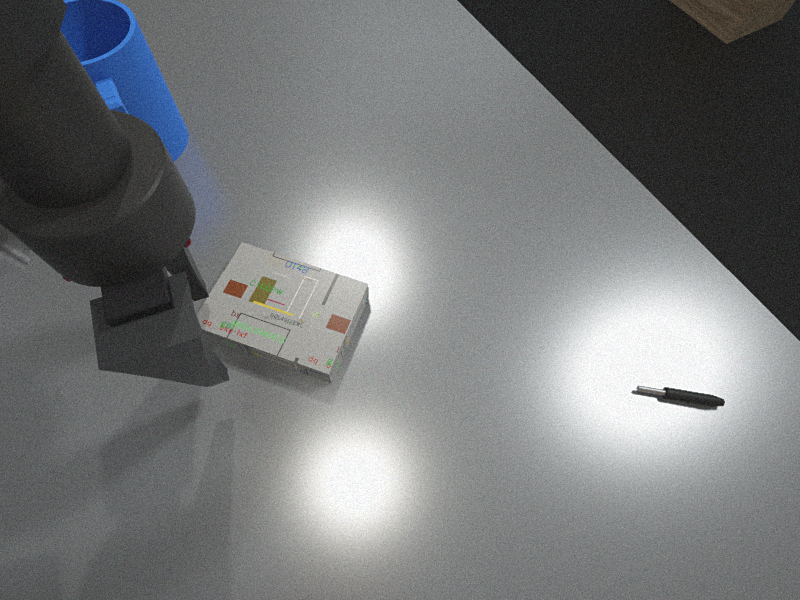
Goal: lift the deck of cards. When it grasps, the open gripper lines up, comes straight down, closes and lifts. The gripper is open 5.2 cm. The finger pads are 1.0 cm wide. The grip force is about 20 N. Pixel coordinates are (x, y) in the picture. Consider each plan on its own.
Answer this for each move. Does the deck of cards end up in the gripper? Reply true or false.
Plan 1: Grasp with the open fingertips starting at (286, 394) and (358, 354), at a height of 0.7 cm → false
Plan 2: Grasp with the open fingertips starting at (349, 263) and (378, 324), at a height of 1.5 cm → false
